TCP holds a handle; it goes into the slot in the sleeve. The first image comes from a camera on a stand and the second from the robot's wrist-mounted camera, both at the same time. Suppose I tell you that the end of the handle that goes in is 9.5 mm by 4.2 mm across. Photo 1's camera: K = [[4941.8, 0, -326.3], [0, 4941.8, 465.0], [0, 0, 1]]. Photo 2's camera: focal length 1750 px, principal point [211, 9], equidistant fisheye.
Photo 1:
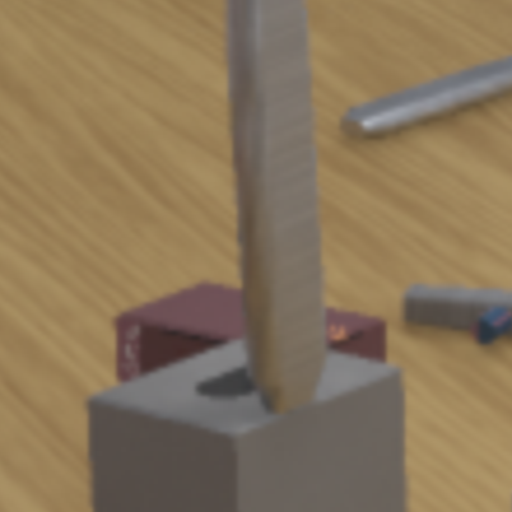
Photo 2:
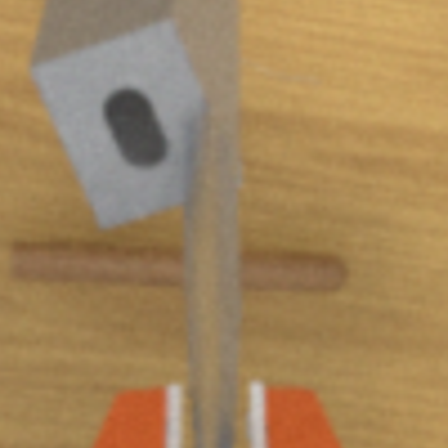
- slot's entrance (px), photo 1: [245, 380]
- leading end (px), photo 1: [289, 403]
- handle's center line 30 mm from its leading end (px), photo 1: [271, 103]
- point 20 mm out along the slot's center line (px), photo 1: [237, 182]
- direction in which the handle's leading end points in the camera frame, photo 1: [0.10, 0.93, 0.35]
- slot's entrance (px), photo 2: [135, 128]
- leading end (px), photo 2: [211, 131]
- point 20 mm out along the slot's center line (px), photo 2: [127, 204]
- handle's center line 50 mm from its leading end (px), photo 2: [213, 364]
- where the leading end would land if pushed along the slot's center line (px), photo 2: [211, 130]
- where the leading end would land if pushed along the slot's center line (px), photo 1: [289, 406]

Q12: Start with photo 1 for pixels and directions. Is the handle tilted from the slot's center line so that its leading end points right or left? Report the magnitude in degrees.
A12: right, 1 deg

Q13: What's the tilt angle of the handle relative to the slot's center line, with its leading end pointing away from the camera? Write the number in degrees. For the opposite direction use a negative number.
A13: 2

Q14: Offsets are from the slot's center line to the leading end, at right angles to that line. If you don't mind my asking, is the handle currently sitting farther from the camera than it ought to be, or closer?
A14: closer

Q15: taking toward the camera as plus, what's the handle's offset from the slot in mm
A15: +8 mm

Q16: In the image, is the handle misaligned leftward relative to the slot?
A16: No

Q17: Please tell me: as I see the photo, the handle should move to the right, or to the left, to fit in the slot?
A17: To the left

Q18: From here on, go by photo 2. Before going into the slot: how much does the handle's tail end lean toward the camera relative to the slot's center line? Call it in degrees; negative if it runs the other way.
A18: -2

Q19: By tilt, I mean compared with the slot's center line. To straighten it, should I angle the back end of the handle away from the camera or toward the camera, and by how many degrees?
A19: Toward the camera, 2 degrees

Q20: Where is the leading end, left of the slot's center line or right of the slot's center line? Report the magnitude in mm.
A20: right, 9 mm

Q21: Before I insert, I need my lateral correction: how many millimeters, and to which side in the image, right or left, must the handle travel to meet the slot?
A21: 9 mm, left
